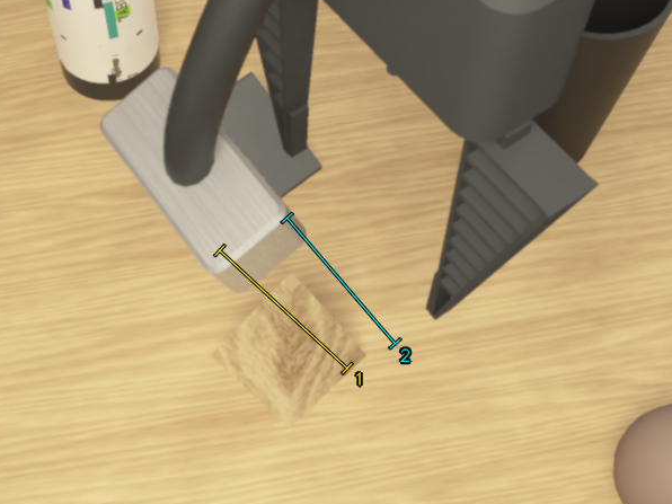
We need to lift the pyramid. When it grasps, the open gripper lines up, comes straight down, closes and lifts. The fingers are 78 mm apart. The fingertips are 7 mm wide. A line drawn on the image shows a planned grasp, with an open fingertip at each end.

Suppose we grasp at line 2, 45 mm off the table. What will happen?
The fingers miss it, and close on air.
